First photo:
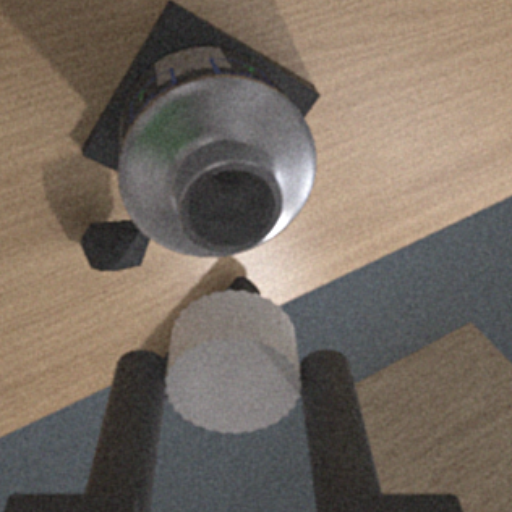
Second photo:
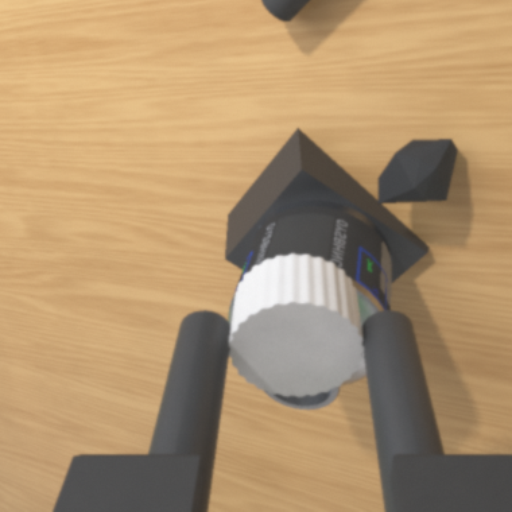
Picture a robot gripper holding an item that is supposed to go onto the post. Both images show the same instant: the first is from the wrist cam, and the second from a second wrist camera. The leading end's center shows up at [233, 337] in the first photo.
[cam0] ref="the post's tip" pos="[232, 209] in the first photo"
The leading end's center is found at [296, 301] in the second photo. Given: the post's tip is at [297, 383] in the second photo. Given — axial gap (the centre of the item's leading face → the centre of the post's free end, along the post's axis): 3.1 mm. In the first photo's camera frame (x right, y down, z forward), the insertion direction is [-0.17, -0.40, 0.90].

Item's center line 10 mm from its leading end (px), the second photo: [296, 331]
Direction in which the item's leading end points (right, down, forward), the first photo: [0.00, -0.43, 0.90]
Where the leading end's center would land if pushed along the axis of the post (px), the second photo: [298, 293]
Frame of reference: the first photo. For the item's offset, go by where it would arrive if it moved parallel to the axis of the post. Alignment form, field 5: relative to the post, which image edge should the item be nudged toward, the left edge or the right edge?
Right edge
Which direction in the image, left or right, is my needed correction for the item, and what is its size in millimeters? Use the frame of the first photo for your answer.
Right, 8.6 mm
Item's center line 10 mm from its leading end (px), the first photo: [233, 367]
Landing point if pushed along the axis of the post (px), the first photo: [231, 329]
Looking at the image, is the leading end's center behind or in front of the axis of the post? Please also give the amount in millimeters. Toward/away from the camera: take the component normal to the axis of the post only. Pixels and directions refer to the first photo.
38.3 mm behind
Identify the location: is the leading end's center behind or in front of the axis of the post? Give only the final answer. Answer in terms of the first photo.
Behind
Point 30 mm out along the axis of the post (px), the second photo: [278, 485]
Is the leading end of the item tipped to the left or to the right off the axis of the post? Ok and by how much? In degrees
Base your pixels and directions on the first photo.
10° right
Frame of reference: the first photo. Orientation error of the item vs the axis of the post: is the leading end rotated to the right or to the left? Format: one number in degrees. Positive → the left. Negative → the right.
-10
